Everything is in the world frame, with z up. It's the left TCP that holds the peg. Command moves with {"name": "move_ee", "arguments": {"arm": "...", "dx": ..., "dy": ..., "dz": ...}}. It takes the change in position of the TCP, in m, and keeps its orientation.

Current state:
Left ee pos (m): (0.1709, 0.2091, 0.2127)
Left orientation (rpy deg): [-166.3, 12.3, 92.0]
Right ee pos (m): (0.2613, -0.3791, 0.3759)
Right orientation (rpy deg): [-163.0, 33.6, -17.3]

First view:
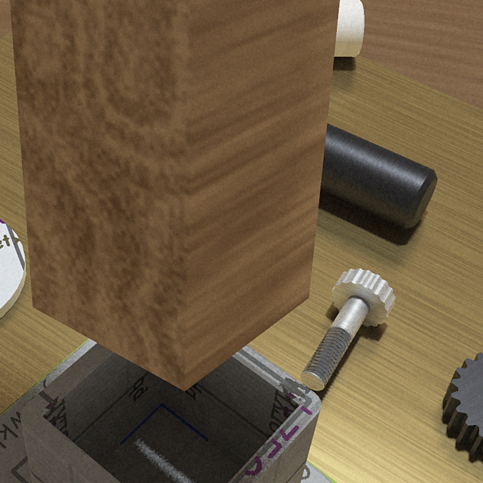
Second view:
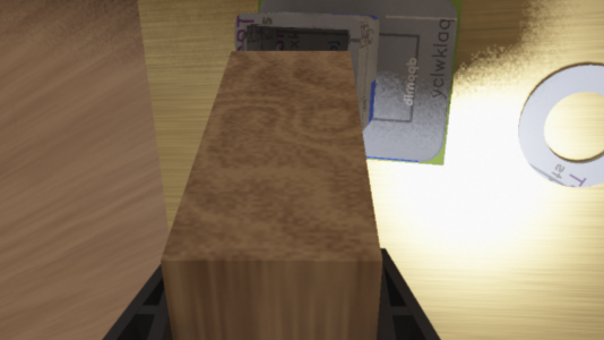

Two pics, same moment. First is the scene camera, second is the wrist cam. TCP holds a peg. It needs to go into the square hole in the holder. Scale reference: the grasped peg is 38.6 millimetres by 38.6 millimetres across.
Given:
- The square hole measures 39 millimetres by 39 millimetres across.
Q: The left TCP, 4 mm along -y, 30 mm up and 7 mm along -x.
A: {"name": "move_ee", "arguments": {"arm": "left", "dx": -0.0070, "dy": -0.0040, "dz": 0.0300}}
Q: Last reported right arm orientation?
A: [-163.0, 33.6, -17.3]
